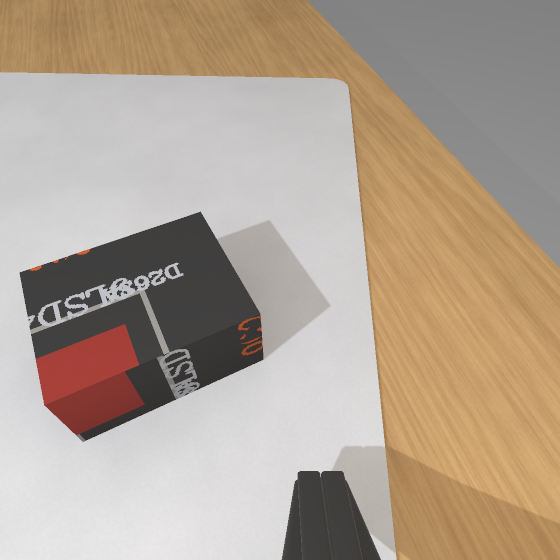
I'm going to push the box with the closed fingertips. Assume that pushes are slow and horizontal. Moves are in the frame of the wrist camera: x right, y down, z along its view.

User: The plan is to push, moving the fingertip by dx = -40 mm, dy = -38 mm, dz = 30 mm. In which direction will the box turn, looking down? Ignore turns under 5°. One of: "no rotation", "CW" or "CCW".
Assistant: CCW

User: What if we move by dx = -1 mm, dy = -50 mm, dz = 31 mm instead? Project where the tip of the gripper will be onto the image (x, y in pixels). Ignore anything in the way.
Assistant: (309, 296)
